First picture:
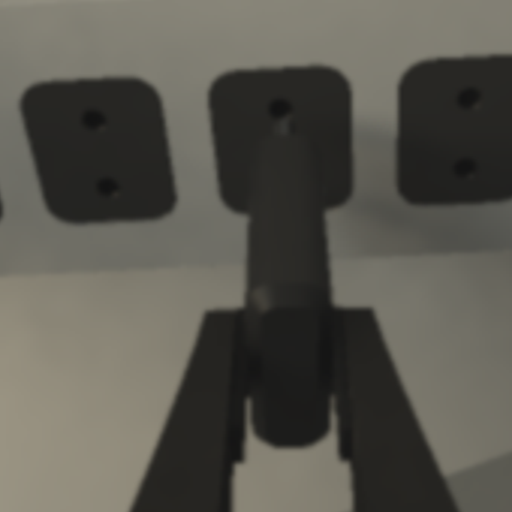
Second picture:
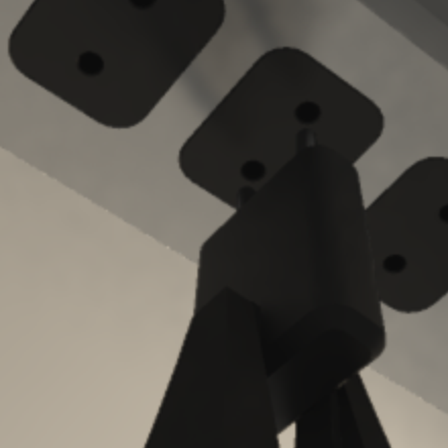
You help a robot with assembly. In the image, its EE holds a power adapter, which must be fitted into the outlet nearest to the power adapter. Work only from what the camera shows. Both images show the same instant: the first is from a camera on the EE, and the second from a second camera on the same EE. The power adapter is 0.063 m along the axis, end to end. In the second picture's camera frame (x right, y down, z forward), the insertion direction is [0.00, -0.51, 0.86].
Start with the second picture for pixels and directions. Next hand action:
Roll the power adapter 2° anticlockwise, as seen from its tail end. Shift the power adapter 1.0 mm to the right. Then guide it straight in.
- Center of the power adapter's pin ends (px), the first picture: (285,161)
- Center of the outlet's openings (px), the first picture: (282,144)
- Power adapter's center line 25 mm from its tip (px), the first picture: (286,231)
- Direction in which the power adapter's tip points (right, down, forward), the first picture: [0.00, -0.51, 0.86]
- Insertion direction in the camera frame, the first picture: [0.00, -0.51, 0.86]
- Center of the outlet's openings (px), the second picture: (279,142)
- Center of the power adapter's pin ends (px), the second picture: (276,165)
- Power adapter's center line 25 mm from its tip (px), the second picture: (277,239)
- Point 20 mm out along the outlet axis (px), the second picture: (281,195)
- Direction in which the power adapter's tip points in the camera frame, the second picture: [0.00, -0.51, 0.86]
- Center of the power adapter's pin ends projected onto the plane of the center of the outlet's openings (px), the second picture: (275,144)
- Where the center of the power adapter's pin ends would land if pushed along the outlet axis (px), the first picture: (284,141)
